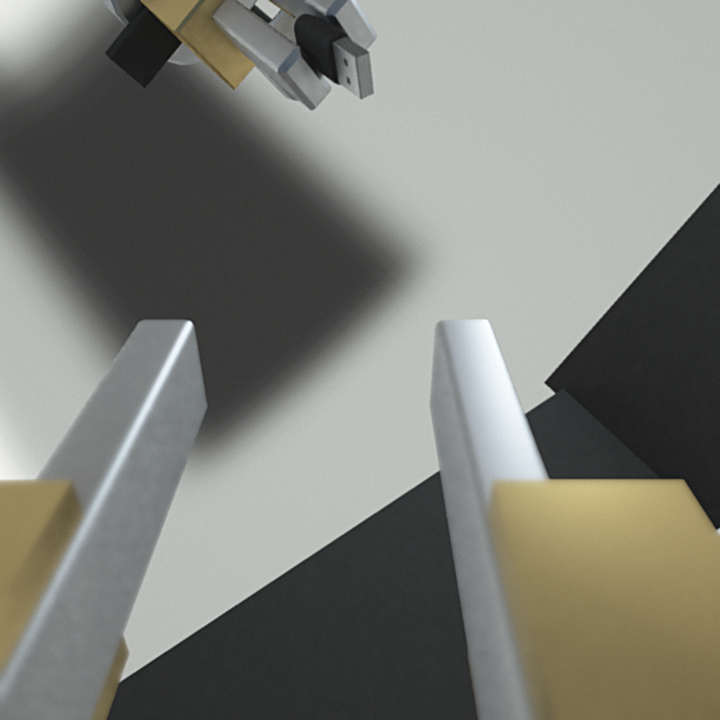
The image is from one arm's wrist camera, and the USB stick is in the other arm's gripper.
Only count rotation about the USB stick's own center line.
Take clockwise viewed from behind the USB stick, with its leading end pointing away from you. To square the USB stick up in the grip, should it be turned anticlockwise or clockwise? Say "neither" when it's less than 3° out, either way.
clockwise
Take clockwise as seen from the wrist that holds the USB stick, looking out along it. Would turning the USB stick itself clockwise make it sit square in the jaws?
yes
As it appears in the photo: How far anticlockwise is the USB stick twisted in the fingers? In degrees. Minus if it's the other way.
-27.3
